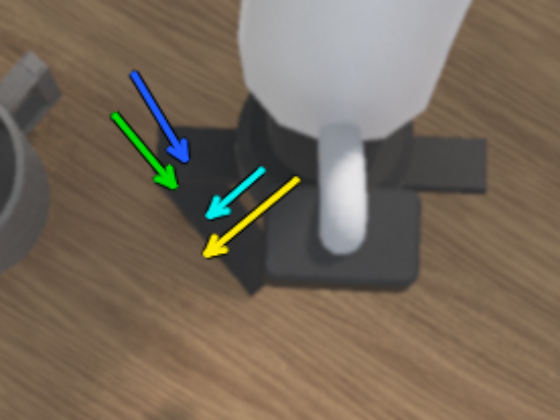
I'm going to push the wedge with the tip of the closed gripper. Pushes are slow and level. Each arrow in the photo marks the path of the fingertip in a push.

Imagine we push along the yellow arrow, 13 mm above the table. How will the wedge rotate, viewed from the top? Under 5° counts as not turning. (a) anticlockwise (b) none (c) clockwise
c
